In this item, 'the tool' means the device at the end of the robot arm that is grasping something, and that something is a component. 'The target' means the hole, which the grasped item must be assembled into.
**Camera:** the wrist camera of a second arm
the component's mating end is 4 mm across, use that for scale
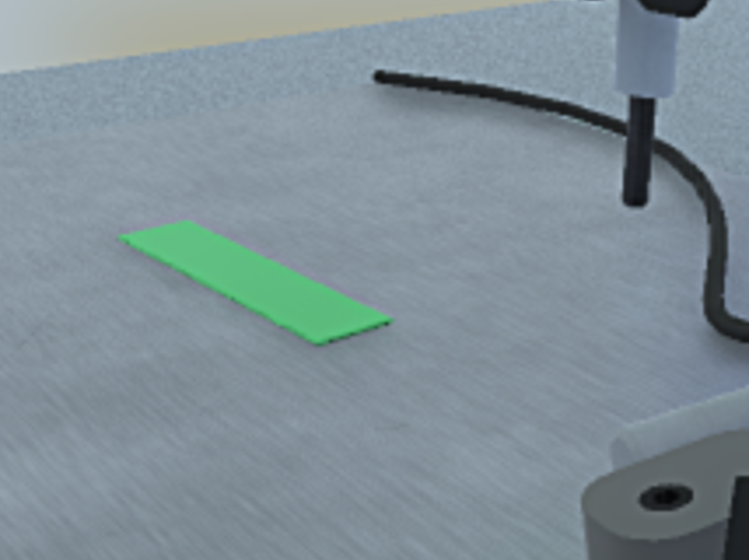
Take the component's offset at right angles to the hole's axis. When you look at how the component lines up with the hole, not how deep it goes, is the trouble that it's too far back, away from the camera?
No
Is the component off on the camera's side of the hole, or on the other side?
the camera's side
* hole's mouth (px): (666, 497)
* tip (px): (634, 205)
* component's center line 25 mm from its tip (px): (646, 43)
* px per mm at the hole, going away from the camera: 3.0
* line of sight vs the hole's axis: 60.3 deg
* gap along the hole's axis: 52 mm
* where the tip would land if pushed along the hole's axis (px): (661, 503)
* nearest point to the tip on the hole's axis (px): (639, 201)
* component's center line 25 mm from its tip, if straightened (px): (619, 42)
